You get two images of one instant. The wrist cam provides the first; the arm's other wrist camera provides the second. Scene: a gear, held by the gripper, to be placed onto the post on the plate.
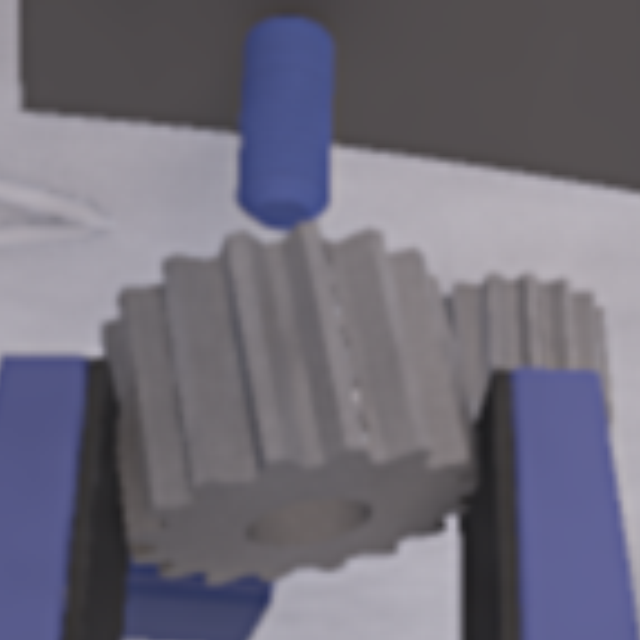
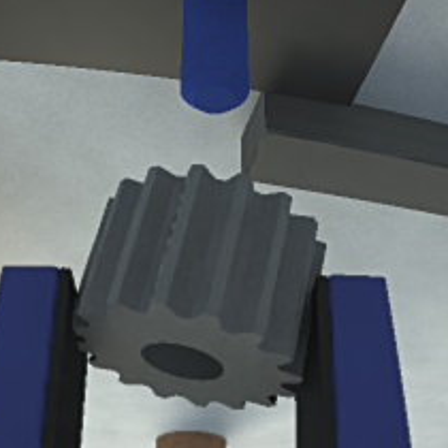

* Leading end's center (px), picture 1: (270, 318)
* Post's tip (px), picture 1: (282, 216)
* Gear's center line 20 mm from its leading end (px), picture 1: (308, 522)
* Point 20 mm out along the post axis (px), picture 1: (275, 388)
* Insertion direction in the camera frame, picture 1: [0.04, -0.93, 0.36]
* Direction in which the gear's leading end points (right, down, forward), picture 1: [-0.16, -0.92, 0.35]
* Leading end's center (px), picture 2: (215, 233)
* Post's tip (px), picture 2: (214, 100)
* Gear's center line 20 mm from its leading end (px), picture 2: (182, 361)
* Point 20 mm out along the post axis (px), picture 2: (213, 217)
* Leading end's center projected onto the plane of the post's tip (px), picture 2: (216, 138)
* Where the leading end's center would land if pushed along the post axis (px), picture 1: (276, 166)
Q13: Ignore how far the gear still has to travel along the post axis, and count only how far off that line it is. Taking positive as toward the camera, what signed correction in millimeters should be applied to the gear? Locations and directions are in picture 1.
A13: -8.8 mm
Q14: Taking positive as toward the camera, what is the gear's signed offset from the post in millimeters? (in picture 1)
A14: +8.8 mm
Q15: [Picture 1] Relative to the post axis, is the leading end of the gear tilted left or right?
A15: Left
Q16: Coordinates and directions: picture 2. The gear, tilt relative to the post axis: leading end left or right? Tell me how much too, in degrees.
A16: Right, 11°
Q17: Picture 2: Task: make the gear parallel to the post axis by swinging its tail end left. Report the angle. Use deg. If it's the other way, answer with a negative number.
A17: -11
